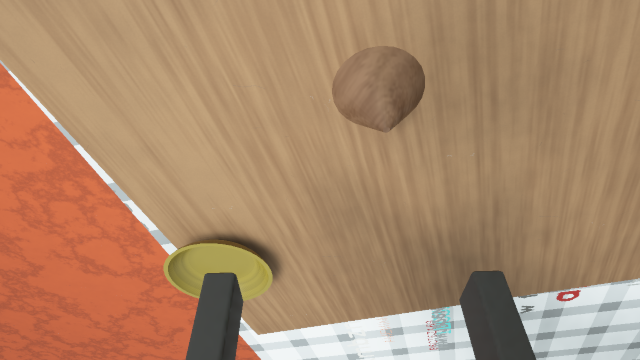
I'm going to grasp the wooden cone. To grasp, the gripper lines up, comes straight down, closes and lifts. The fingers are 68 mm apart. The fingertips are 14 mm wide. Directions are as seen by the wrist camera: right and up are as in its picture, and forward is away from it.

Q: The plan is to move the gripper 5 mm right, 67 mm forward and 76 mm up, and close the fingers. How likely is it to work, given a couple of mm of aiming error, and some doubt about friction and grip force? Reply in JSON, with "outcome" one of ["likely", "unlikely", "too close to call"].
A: {"outcome": "too close to call"}
